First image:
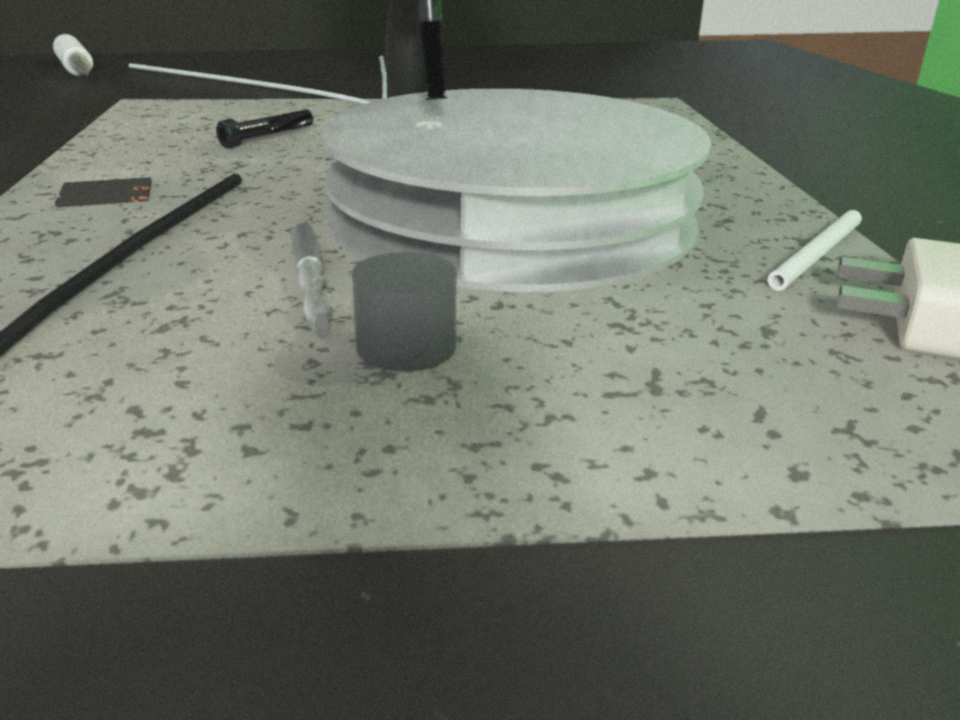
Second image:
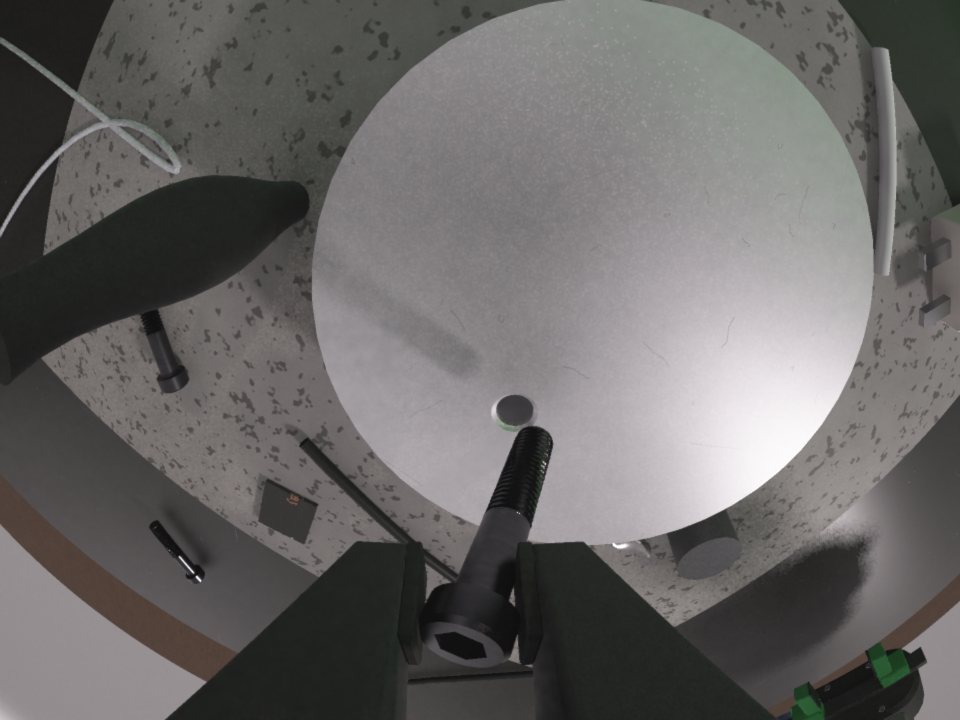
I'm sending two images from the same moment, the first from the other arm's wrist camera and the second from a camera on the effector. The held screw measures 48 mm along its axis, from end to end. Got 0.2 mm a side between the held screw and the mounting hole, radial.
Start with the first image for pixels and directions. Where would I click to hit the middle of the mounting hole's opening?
(429, 125)
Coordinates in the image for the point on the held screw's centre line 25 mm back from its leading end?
(430, 20)
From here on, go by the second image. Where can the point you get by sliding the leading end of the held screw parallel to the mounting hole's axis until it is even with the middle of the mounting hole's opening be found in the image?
(533, 414)
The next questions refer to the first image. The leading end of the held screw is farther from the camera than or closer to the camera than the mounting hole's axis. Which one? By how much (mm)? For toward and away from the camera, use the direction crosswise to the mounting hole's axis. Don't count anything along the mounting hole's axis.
closer, 3.4 mm
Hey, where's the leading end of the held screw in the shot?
(436, 99)
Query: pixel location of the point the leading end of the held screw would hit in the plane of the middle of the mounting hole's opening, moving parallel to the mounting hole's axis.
(436, 127)
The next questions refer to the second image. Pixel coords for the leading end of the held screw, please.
(534, 441)
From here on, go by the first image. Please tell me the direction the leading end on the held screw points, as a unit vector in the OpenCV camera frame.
[0.07, 0.95, 0.31]
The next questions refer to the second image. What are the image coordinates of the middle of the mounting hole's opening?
(514, 413)
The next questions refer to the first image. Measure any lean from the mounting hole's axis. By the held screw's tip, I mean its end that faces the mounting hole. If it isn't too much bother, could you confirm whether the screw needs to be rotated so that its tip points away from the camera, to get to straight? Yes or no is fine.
Yes
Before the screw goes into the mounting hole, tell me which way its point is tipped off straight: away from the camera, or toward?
Toward
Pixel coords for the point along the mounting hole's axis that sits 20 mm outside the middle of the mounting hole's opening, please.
(429, 65)
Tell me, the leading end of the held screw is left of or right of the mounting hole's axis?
right
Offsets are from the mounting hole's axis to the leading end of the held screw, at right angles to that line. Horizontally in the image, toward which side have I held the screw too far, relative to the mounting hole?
The right.
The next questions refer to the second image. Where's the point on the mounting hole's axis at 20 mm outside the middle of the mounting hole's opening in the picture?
(512, 474)
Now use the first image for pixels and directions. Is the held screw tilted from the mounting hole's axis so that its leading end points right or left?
right
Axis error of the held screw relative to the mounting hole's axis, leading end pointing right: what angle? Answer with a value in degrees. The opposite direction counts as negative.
4
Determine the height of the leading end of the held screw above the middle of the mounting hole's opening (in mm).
9.5 mm
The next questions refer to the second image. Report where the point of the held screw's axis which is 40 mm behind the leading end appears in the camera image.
(478, 600)
